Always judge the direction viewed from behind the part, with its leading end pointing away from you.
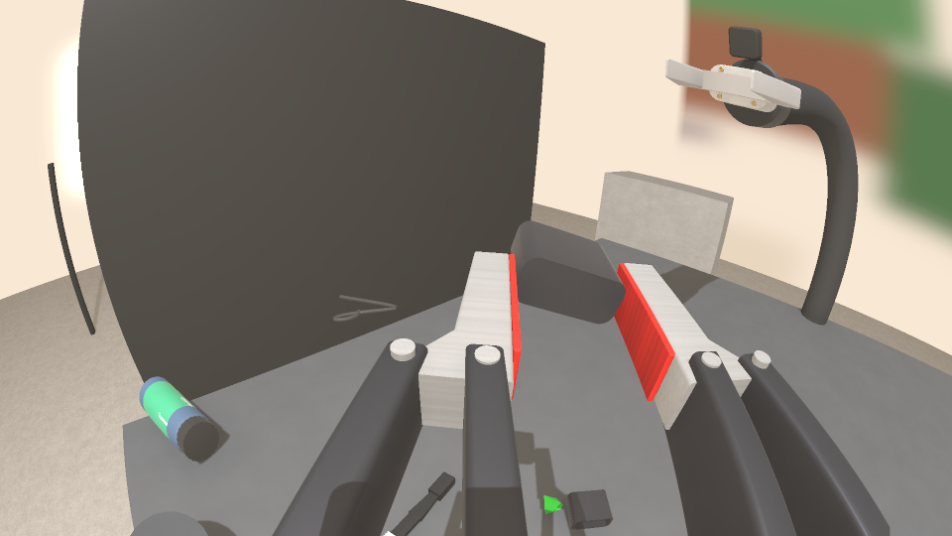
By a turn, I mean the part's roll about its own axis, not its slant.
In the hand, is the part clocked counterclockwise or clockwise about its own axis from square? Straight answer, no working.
Clockwise
